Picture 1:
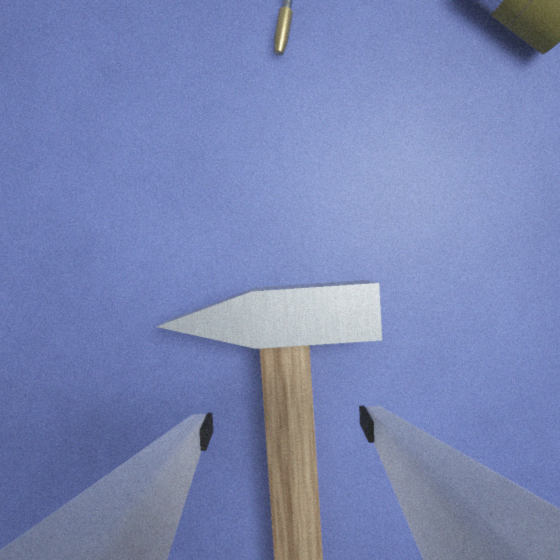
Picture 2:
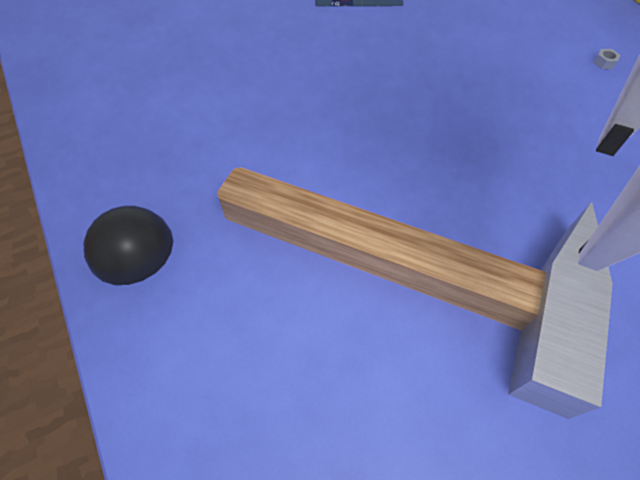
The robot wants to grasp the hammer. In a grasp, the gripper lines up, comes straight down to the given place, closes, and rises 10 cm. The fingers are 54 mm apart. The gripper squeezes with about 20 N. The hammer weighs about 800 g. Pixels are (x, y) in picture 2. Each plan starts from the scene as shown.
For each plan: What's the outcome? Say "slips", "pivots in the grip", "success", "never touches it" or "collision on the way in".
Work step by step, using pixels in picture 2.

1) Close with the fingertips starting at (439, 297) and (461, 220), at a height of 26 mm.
Way in: clear.
Between the pads: nothing. They close 2 mm short of it.
Answer: never touches it

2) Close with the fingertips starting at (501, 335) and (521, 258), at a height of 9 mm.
Way in: clear.
The fingers overlap it by 15 mm from their tips.
Width at the pads: 28 mm
Once gripped, the pads press on it head-on.
Weight: about 800 g
Center of mass: (542, 307), 16 mm horizontally from the middle of where it's gripped
The pads can hold that.
Answer: success

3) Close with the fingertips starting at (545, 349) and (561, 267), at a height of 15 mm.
Way in: a finger hits the hammer at (565, 343).
Answer: collision on the way in

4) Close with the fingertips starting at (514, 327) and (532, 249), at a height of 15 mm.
Way in: clear.
The fingers overlap it by 8 mm from their tips.
Width at the pads: 27 mm
Once gripped, the pads press on it head-on.
Weight: about 800 g
Center of mass: (542, 307), 13 mm horizontally from the middle of where it's gripped
The pads can hold that.
Answer: success
